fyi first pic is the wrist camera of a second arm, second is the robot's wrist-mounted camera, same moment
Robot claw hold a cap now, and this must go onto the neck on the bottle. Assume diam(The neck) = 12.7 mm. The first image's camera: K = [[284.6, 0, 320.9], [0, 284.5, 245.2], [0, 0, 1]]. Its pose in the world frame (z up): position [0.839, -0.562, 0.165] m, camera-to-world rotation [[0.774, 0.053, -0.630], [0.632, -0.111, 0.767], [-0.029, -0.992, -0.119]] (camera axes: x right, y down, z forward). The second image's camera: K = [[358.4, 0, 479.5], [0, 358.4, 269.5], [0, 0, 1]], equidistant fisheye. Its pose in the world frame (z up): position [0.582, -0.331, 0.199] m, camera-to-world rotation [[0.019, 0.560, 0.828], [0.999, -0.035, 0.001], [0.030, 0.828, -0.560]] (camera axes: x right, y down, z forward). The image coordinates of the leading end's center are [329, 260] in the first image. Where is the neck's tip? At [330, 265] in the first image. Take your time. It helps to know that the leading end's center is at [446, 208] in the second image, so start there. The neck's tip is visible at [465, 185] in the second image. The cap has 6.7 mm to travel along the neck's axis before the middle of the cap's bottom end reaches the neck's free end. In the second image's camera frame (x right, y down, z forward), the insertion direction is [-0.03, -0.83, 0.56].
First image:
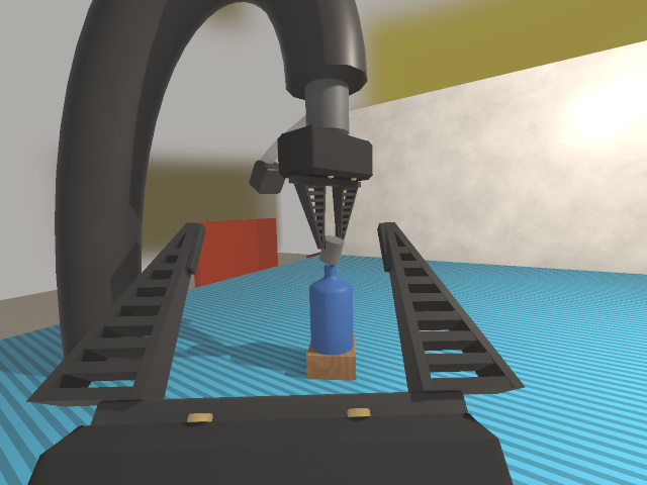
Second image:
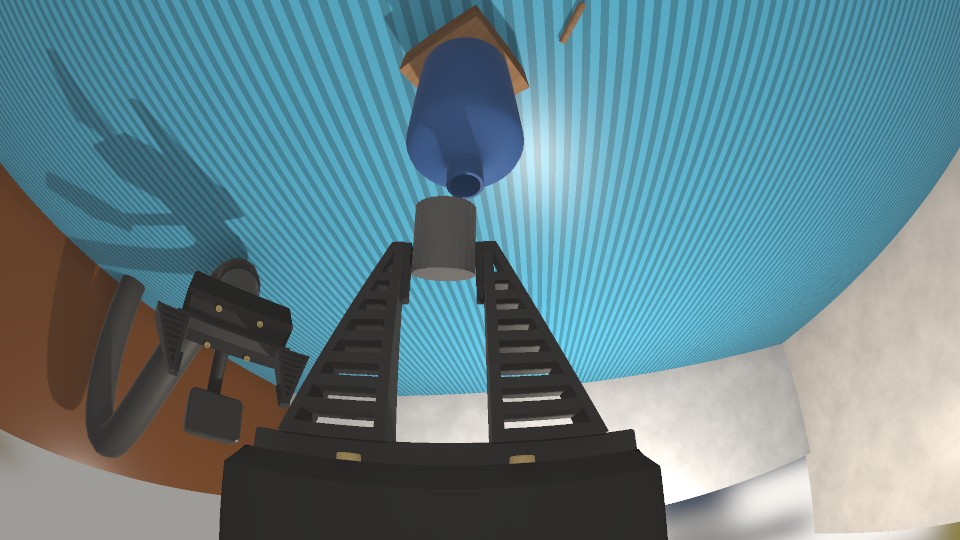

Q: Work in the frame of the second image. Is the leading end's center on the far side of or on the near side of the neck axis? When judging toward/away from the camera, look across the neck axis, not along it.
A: Far side
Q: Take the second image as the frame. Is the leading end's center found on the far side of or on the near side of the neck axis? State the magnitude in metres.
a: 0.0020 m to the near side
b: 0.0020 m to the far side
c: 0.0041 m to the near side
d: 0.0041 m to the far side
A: d
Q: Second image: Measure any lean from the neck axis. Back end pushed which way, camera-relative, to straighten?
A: Toward the camera.
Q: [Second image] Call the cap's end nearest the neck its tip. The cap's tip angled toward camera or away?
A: toward
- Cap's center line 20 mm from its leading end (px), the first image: [333, 241]
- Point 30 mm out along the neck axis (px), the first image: [329, 236]
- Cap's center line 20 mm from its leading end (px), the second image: [443, 267]
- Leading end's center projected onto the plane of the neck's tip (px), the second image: [446, 194]
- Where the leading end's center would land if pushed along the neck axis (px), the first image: [329, 266]
